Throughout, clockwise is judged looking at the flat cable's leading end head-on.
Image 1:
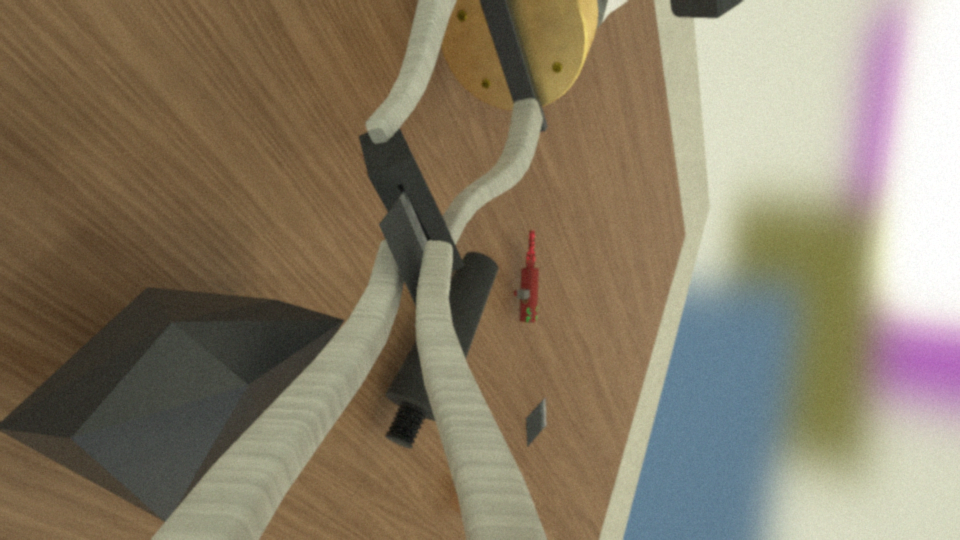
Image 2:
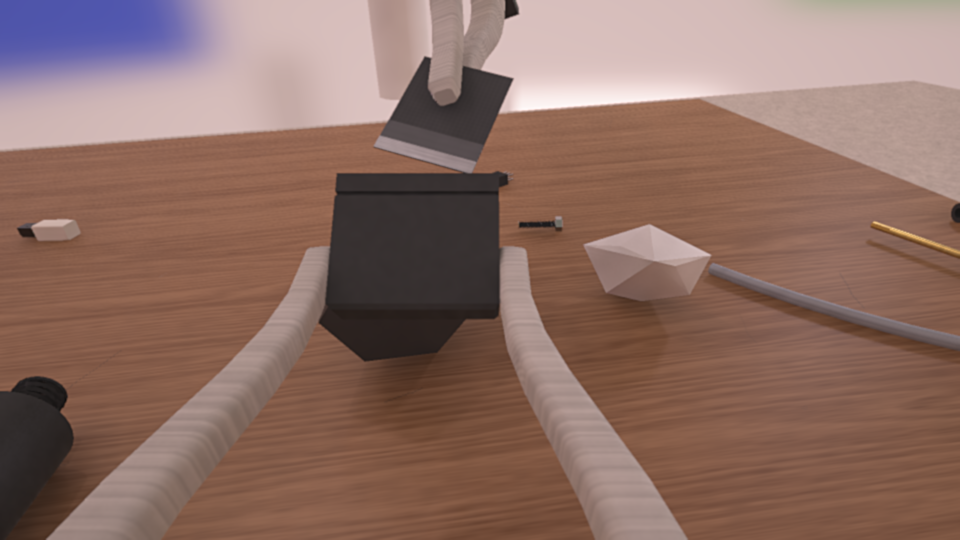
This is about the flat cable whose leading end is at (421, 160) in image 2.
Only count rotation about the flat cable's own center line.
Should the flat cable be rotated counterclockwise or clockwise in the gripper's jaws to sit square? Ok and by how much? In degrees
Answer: Counterclockwise, 23°
